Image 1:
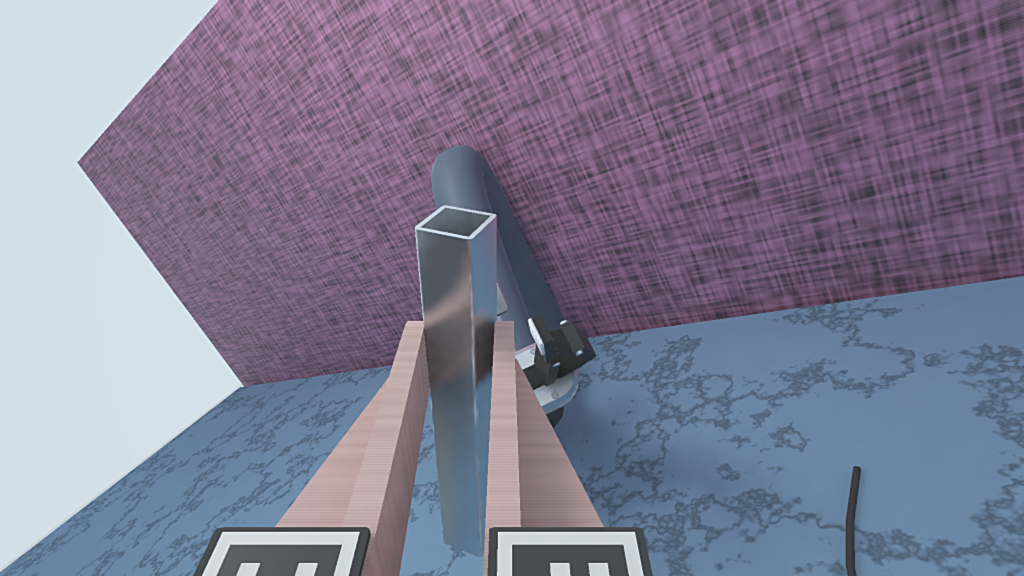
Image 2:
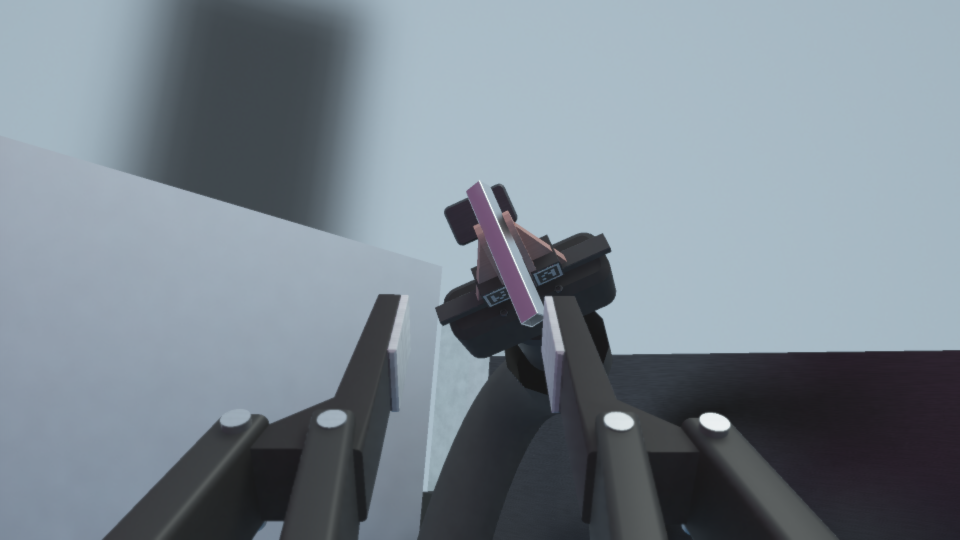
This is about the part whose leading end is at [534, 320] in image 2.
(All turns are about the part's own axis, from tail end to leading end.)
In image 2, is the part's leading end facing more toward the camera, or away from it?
toward
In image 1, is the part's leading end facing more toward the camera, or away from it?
away
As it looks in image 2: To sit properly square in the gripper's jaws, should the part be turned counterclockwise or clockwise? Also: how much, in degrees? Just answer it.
22 degrees clockwise
